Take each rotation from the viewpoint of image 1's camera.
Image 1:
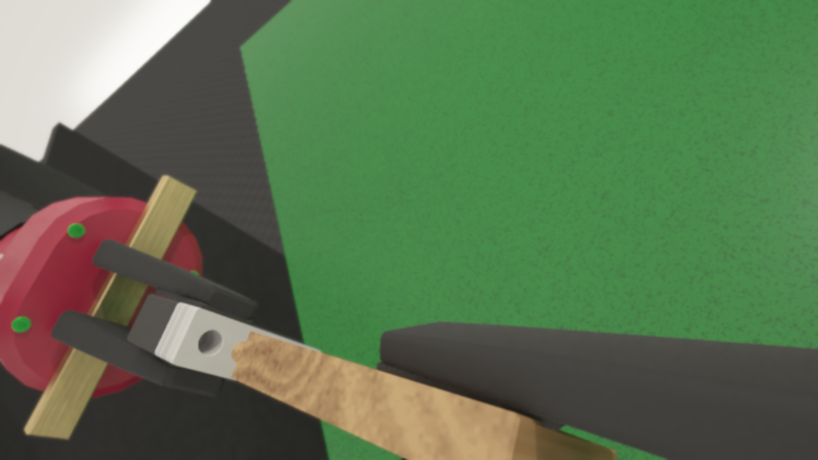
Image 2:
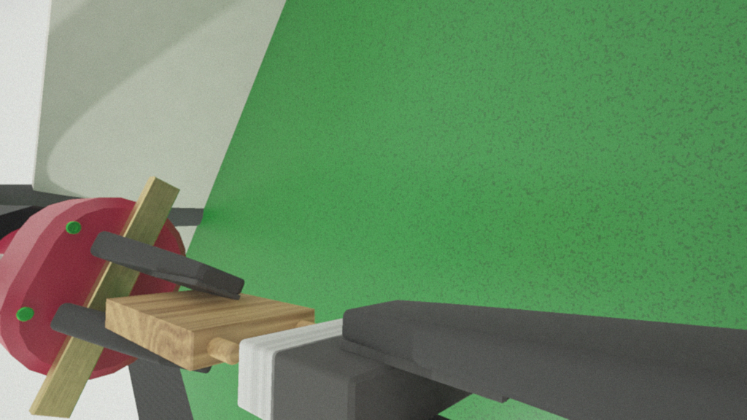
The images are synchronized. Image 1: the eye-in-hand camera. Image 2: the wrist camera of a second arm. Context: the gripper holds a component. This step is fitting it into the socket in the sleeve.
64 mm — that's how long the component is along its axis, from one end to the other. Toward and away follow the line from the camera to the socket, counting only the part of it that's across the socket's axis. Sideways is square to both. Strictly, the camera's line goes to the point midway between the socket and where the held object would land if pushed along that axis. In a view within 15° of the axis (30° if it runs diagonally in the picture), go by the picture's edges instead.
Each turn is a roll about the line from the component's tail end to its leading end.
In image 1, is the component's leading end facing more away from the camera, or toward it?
Away

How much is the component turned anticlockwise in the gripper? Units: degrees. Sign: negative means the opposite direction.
-23

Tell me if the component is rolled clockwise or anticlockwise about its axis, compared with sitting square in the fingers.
Clockwise
